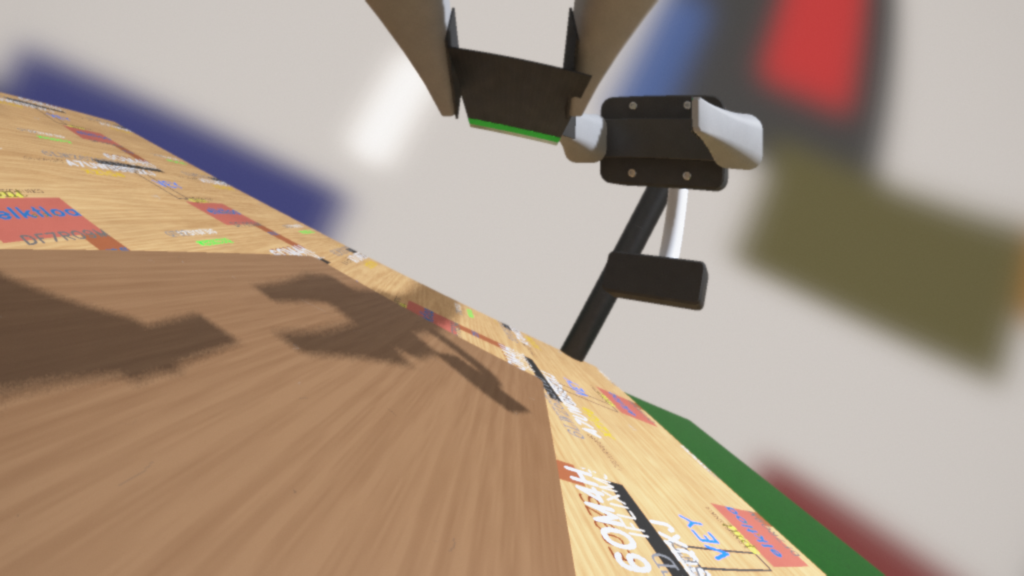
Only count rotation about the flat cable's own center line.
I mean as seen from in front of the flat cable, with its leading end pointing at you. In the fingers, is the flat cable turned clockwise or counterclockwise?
Counterclockwise
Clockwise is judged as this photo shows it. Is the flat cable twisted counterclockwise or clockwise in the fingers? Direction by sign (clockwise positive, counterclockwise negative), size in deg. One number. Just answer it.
13
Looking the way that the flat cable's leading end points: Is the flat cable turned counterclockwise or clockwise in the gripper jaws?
Clockwise
